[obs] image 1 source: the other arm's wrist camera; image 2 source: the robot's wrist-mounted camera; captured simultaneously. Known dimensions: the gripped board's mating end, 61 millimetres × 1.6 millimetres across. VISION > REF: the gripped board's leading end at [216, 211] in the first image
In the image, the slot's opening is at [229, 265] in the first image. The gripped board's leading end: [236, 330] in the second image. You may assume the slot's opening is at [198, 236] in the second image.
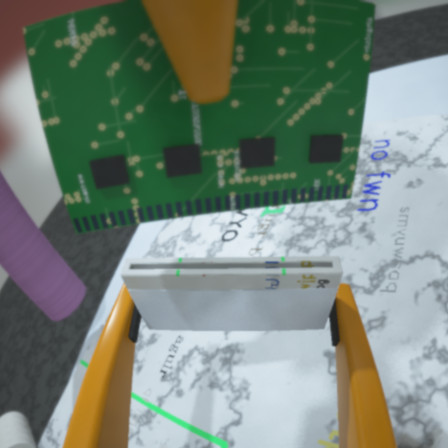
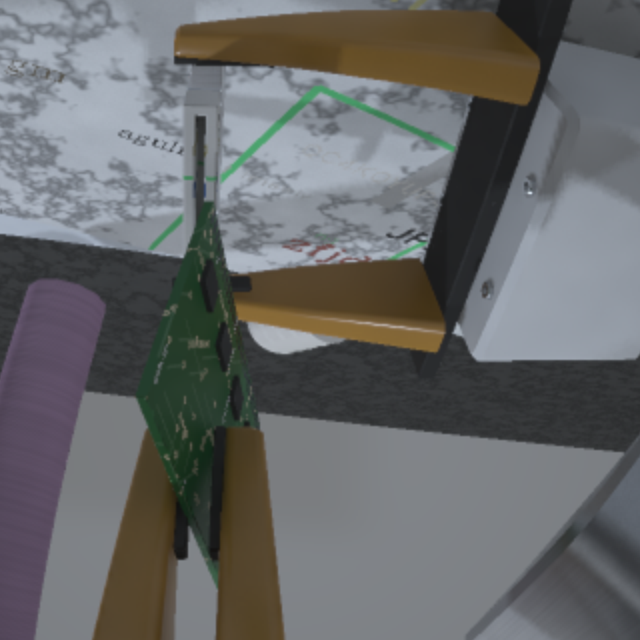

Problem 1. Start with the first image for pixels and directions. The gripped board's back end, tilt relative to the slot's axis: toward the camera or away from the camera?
away
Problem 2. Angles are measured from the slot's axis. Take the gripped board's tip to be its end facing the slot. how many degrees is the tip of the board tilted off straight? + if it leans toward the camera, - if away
+8°
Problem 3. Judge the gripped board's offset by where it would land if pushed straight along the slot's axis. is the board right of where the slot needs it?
no
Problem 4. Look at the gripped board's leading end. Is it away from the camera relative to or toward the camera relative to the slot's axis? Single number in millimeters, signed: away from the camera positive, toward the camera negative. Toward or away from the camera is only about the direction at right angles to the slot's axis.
-9.3
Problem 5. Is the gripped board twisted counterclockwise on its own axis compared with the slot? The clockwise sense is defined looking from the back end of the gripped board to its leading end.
yes
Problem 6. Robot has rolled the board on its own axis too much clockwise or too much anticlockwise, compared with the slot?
anticlockwise
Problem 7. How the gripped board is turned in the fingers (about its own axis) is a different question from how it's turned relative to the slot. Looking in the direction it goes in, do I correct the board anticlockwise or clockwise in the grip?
clockwise
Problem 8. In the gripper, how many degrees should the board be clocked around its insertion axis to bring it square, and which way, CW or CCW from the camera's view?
8° CW
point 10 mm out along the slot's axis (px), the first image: [226, 241]
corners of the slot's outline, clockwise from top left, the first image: [132, 263], [330, 261], [331, 266], [130, 268]
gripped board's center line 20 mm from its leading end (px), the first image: [209, 118]
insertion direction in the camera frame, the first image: [0.00, 0.66, 0.75]
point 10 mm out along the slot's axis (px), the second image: [195, 264]
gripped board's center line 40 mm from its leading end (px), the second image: [195, 505]
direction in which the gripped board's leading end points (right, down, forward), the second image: [0.15, -0.75, 0.65]
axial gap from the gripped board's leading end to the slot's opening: 28.5 mm
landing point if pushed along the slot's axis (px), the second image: [240, 240]
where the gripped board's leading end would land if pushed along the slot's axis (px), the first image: [225, 291]
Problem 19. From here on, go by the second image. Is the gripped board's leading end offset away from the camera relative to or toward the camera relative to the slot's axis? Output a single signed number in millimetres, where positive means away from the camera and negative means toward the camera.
0.2
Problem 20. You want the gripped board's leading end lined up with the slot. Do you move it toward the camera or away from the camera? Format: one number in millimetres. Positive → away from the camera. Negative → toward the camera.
-0.2
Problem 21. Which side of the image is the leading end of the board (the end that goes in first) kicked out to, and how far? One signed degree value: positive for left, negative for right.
-8°
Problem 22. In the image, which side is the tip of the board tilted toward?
Right
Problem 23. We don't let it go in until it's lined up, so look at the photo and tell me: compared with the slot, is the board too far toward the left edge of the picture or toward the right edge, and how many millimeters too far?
Toward the right edge, 9.5 mm
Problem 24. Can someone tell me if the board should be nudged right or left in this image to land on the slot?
It should be nudged left.
